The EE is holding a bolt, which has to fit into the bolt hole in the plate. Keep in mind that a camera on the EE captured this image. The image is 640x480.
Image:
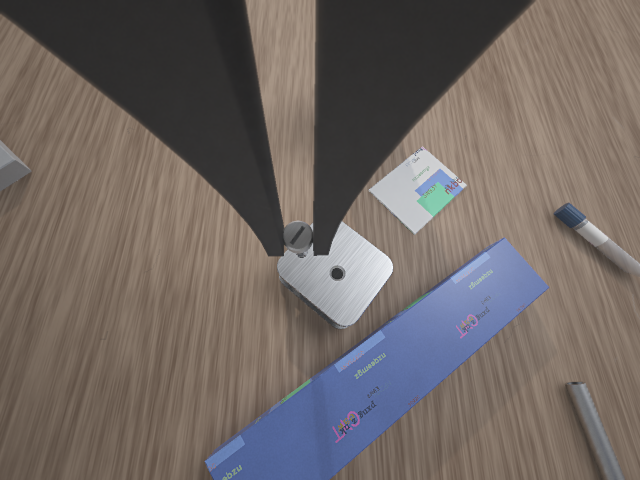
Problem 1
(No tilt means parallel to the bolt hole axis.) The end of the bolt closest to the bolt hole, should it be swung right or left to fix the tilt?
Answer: It should be swung left.

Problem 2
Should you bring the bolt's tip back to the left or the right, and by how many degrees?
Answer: The left, 2°

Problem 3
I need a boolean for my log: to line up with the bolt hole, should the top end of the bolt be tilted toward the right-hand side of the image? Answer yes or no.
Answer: yes

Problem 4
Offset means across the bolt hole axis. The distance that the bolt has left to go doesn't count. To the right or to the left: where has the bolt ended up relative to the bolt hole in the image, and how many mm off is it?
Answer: To the left, 20 mm

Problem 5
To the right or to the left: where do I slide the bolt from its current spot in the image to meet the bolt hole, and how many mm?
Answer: To the right, 20 mm

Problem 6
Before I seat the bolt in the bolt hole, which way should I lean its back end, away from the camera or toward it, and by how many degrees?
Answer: Away from the camera, by 7 degrees.

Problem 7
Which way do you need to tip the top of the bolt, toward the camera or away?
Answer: away

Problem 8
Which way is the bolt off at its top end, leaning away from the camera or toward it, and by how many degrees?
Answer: Toward the camera, 7°
